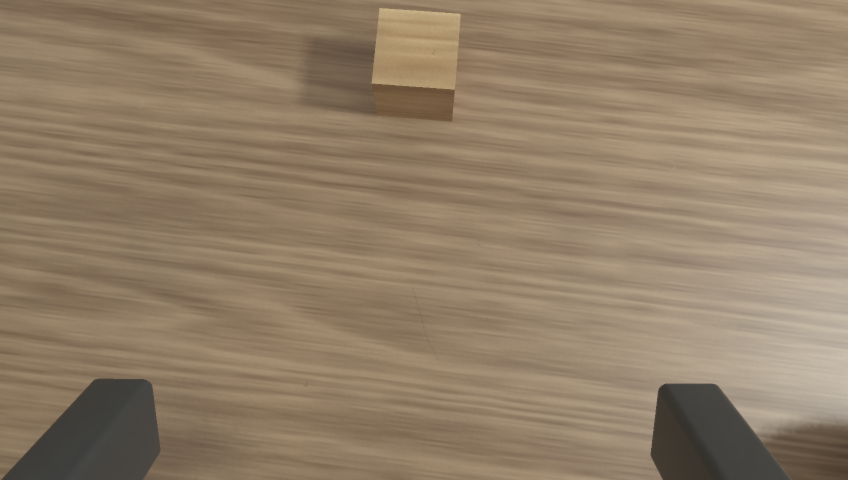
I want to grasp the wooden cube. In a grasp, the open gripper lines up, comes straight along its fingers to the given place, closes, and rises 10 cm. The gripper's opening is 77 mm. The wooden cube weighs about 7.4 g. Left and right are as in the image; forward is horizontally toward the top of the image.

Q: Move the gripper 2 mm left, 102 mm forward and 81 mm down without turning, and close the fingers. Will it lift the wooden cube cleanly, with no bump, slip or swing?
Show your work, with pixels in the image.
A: Open fingertips: [281, 59] and [538, 60]
Their height above the table: 9 mm
Way in: clear.
The fingers overlap it by 20 mm from their tips.
Width at the pads: 23 mm
Once gripped, the pads press on it head-on.
Weight: about 7.4 g
Center of mass: [417, 67]
The pads can hold that.
Answer: Yes
